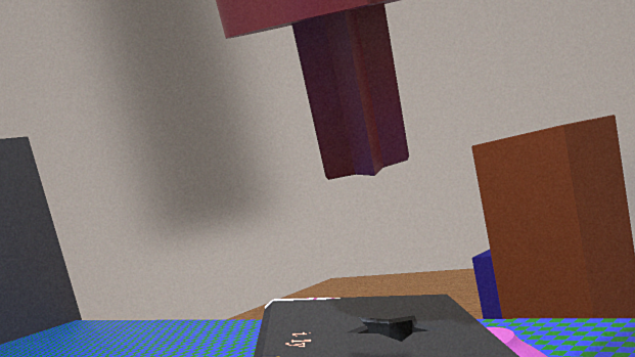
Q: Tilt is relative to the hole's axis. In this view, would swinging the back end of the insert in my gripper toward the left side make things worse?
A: Yes
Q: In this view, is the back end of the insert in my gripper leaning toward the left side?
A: Yes
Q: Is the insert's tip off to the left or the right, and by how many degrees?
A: The right, 10°
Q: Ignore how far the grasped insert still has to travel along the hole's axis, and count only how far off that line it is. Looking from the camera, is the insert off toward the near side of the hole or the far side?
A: Near side
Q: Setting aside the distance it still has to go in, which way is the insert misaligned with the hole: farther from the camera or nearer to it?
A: Nearer
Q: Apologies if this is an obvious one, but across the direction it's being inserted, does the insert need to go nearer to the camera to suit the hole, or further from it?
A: further
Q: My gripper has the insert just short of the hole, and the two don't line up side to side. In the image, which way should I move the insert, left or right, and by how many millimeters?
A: Right, 4 mm
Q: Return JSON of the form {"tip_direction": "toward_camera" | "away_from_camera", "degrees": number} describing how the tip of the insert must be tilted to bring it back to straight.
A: {"tip_direction": "toward_camera", "degrees": 13}
